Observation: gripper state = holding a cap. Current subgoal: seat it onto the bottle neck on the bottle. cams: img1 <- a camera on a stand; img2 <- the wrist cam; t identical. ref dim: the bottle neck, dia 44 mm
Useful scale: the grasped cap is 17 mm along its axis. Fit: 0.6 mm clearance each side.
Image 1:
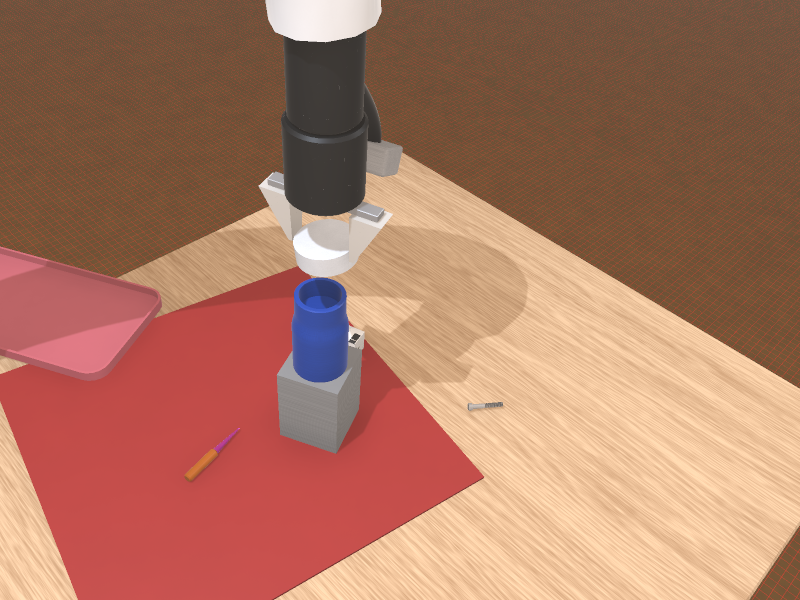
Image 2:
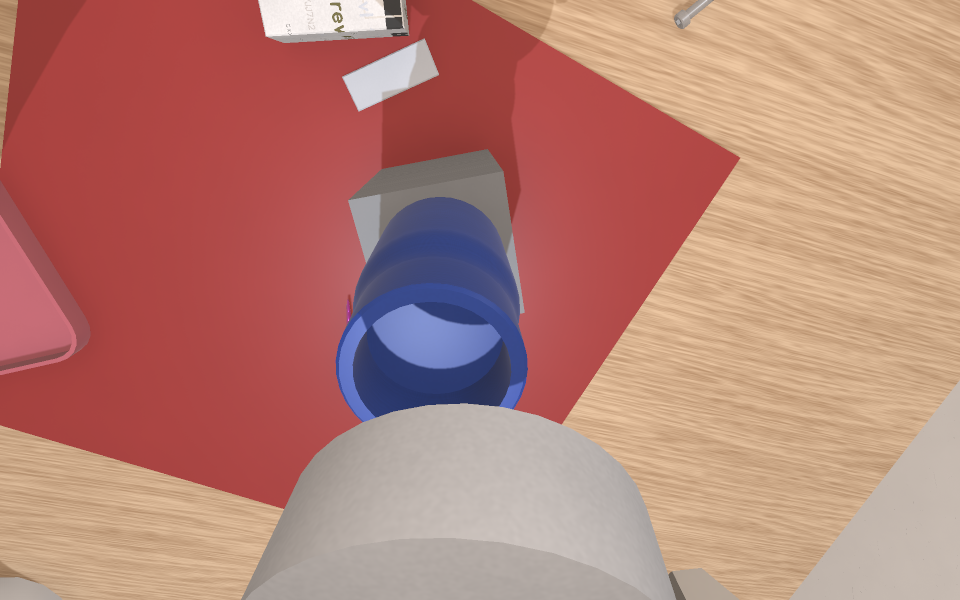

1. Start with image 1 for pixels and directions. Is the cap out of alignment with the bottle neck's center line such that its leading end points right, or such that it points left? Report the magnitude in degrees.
7° right
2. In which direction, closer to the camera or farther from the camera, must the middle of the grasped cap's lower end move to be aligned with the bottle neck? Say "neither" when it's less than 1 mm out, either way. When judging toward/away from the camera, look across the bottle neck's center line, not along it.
Farther
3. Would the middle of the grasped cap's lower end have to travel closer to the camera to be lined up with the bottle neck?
No
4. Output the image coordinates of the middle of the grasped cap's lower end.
(327, 255)
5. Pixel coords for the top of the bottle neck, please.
(320, 294)
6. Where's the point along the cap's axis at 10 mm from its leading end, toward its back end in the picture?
(326, 246)
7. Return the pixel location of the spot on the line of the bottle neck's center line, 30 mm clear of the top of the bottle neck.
(320, 266)
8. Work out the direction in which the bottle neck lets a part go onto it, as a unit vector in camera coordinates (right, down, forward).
[-0.07, 0.73, 0.67]
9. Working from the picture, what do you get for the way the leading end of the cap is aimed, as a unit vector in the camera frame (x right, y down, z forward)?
[0.05, 0.72, 0.69]
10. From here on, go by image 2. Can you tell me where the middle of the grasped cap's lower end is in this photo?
(467, 540)
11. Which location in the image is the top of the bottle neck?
(432, 374)
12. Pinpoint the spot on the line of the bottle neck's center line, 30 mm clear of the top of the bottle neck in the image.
(425, 469)
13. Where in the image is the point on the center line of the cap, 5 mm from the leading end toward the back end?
(465, 574)
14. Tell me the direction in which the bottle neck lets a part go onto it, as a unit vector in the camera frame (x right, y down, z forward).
[-0.05, -0.39, 0.92]
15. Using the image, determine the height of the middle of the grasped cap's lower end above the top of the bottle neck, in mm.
44.3
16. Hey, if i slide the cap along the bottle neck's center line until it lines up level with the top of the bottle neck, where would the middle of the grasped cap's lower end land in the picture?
(462, 372)
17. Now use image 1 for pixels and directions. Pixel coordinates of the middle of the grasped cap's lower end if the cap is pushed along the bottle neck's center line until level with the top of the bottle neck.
(327, 297)
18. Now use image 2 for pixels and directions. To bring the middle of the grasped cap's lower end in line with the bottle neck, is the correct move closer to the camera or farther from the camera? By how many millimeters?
0.5 mm farther
